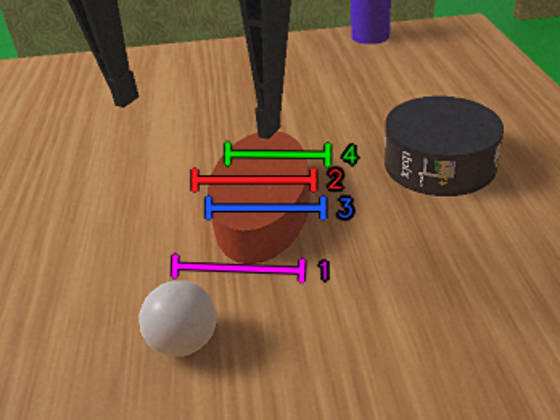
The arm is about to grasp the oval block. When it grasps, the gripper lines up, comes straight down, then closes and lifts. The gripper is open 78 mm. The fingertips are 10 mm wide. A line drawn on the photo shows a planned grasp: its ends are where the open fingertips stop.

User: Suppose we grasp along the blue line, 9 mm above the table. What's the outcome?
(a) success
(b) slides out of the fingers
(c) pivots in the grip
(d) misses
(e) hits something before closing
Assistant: a
